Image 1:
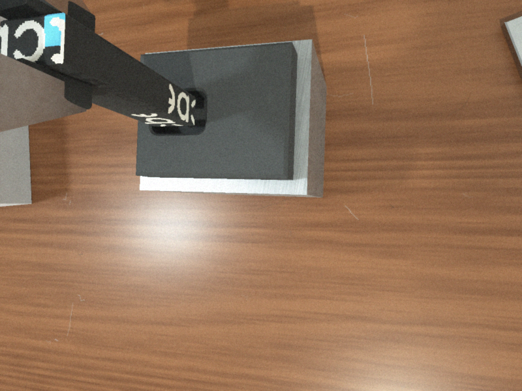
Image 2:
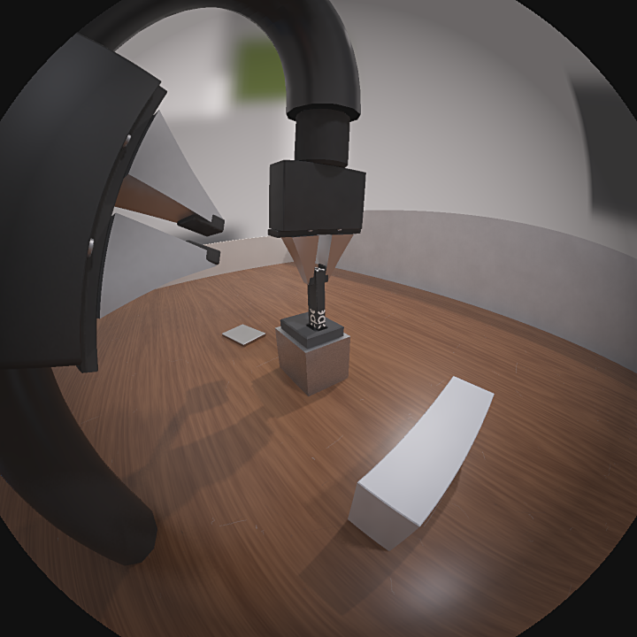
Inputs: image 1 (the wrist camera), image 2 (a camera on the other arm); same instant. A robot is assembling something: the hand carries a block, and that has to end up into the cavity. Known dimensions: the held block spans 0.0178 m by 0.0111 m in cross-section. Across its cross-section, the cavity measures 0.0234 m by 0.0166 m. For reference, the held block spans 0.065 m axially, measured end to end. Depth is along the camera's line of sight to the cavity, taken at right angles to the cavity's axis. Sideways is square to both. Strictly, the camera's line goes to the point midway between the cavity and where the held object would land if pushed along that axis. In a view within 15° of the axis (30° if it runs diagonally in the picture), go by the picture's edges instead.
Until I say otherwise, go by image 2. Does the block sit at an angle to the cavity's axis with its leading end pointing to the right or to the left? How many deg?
0.1° right
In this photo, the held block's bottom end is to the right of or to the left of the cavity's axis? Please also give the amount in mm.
0.5 mm right
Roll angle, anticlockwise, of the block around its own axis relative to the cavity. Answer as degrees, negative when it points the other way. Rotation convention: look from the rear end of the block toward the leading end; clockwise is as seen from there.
0.0
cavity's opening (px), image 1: (177, 112)
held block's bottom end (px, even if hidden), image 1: (174, 112)
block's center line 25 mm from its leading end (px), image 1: (136, 93)
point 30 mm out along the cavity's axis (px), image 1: (130, 88)
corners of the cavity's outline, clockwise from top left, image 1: (151, 92), (205, 89), (204, 132), (150, 133)
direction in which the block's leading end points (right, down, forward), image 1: [0.27, 0.02, 0.96]
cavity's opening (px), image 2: (316, 326)
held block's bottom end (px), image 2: (316, 325)
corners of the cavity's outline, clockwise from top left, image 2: (304, 324), (316, 320), (328, 327), (316, 331)
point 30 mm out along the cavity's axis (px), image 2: (315, 300)
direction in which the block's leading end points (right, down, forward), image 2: [0.02, 0.92, 0.39]
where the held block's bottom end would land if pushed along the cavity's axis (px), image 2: (317, 326)
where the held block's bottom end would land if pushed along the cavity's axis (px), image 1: (176, 112)
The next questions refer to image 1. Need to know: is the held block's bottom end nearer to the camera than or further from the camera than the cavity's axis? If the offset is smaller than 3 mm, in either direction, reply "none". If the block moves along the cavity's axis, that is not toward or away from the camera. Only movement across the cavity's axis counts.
none
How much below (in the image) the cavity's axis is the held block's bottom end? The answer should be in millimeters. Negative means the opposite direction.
0.5
